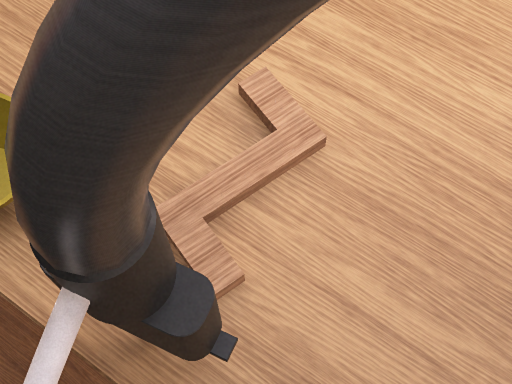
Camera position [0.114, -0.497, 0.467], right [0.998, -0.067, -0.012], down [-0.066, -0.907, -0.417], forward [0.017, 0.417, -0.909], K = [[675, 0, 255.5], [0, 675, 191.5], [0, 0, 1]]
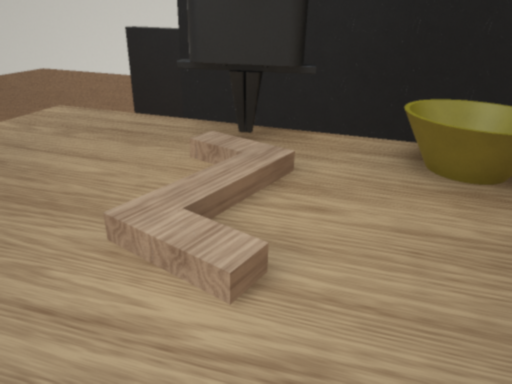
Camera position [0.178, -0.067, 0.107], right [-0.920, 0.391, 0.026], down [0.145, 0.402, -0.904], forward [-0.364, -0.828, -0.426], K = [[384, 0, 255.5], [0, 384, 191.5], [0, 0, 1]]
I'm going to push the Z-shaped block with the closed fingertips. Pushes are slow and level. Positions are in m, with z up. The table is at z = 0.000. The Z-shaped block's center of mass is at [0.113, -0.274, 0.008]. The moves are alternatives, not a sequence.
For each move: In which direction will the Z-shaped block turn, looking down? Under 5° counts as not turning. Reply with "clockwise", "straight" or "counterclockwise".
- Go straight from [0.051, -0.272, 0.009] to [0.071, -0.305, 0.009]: counterclockwise
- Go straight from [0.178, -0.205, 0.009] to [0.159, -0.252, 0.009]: clockwise
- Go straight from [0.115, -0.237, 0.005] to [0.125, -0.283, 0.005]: clockwise
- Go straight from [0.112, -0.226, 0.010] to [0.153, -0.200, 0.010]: clockwise
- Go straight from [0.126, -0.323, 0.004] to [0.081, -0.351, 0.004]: clockwise
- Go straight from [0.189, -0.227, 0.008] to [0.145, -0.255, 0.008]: straight
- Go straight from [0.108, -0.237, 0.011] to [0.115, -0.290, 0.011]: straight
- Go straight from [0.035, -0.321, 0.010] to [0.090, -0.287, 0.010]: straight
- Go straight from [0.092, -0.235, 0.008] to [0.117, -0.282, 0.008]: straight
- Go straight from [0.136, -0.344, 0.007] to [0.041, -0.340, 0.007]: clockwise
